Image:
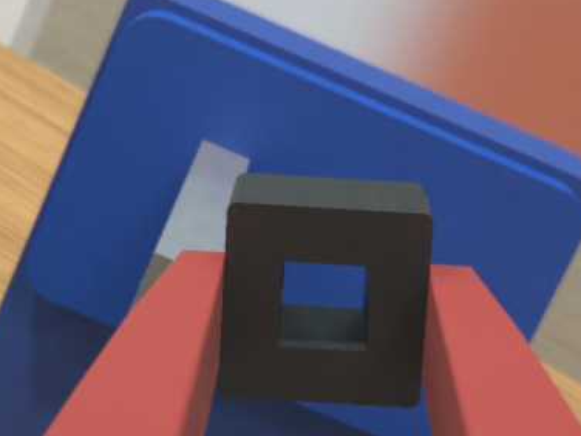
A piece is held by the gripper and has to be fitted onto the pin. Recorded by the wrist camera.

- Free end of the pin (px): (173, 296)
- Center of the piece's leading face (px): (324, 267)
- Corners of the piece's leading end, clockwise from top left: (236, 171), (424, 182), (411, 361), (227, 350)
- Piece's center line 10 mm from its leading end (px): (324, 297)
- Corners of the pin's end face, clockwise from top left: (154, 252), (219, 279), (192, 339), (128, 312)
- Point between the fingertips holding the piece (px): (323, 302)
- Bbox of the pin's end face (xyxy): [128, 252, 219, 339]
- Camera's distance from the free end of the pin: 16.2 cm
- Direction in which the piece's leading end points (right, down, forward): [0.01, -0.16, 0.99]
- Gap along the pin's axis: 13.8 mm
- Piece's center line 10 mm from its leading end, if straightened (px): (324, 298)
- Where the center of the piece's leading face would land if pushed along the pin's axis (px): (325, 230)
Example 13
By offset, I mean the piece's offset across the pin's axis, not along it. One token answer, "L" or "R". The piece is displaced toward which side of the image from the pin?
R
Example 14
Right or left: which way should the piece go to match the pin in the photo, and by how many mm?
Left, 18.6 mm
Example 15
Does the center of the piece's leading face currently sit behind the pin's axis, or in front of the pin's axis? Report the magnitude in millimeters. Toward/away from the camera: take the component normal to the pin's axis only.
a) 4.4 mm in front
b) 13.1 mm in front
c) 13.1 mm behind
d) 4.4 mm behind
b
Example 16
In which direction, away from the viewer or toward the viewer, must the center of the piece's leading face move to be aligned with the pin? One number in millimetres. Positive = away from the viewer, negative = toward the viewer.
13.1
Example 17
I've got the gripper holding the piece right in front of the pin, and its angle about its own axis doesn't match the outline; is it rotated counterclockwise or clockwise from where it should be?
It's rotated 20° counterclockwise from where it should be.
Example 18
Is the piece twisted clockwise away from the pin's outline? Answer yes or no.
No
